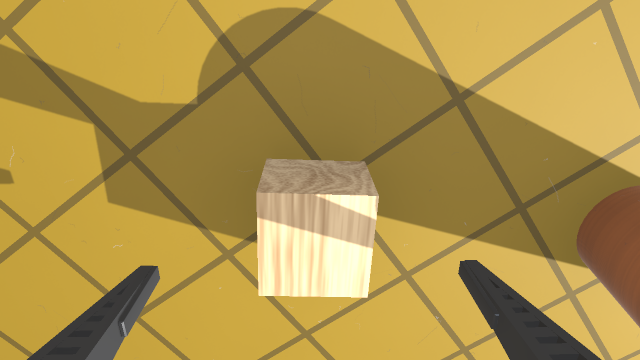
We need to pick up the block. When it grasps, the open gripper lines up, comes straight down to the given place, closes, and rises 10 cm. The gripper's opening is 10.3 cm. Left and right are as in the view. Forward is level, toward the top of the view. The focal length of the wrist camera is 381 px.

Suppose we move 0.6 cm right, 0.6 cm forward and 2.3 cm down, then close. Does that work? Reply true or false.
true

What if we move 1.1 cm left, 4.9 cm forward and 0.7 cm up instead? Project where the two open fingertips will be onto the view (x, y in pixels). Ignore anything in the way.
[79, 139] and [452, 136]

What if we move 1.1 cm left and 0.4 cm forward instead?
[124, 263] and [428, 258]

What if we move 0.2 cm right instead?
[165, 271] and [464, 266]

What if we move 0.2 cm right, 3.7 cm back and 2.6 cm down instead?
[198, 306] and [430, 301]

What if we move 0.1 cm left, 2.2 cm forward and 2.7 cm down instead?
[173, 181] and [438, 178]
